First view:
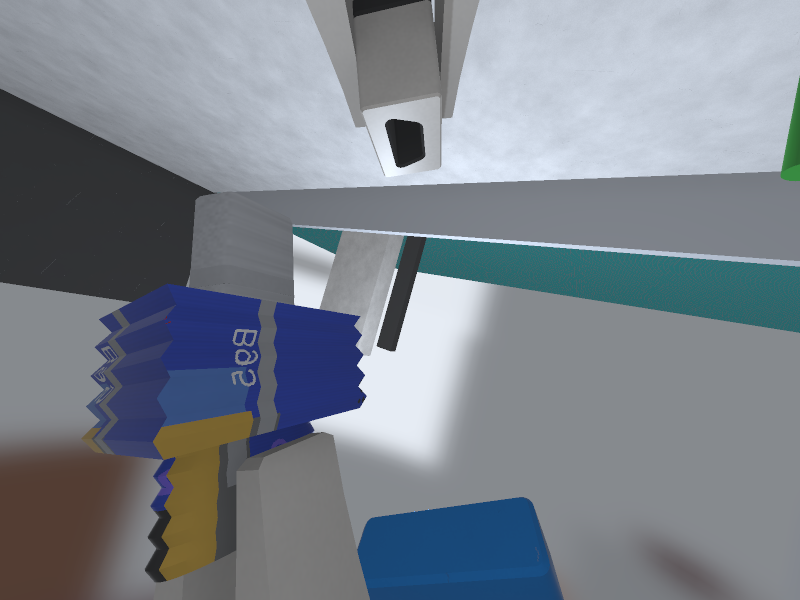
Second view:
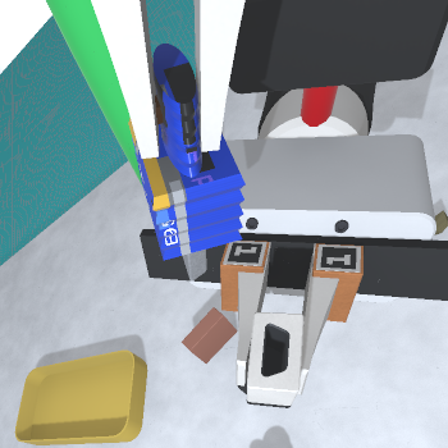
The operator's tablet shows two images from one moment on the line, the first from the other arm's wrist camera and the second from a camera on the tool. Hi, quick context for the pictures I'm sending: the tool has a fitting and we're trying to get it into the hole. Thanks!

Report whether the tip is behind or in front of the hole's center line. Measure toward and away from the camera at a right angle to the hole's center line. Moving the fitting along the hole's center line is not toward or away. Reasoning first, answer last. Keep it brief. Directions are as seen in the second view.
The second view: tip at (193, 259), hole at (275, 350)
The first view: tip at (255, 212), hole at (407, 144)
Let g be the gap along the axis, d the offset away from the second view's camera, and s the offset to the right in the second view
s ≈ -22.7 mm
In the second view it looks 21.7 mm out along the axis: 0.36 g + 0.9 d + 0.24 s = 21.7
In the first view it looks 6.7 mm out along the axis: 0.83 g - 0.54 d - 0.11 s = 6.7
Solving: g = 19.6 mm, d = 22.3 mm
Final answer: behind
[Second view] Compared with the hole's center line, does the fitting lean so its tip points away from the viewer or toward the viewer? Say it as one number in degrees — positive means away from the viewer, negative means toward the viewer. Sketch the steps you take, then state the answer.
Tip at (193, 259)
30 mm back along its center line: (182, 160)
If it were straight, that would be at (174, 176)
The difference has a component of 15.3 px away from the viewer
At about 3.72 px/mm, that's 15.3 / 3.72 = 4.1 mm
Its rear end leans asin(4.1 / 30) = 8° that way, so its tip points toward the viewer
Final answer: -8
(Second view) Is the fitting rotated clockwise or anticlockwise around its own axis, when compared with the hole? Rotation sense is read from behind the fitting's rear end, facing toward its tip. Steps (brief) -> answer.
Across its tip, its midline runs from (184, 261) to (202, 257)
Matched to the hole, that would run from (184, 259) to (202, 259)
So it's rolled about 22° anticlockwise
Final answer: anticlockwise
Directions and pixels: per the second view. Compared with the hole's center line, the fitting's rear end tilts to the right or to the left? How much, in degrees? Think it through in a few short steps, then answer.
Tip at (193, 259)
30 mm back along its center line: (182, 160)
If it were straight, that would be at (174, 176)
The difference has a component of 8.8 px to the right
At about 4.67 px/mm, that's 8.8 / 4.67 = 1.9 mm
Its rear end leans asin(1.9 / 30) = 4° that way, so its tip points to the left
Final answer: right, 4 deg
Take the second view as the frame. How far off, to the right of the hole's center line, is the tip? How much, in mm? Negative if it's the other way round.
-22.7
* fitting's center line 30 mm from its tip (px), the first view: (252, 397)
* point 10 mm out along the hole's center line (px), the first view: (411, 186)
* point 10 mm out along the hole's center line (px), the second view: (278, 337)
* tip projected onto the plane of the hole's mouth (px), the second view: (201, 293)
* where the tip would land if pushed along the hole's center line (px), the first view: (250, 104)
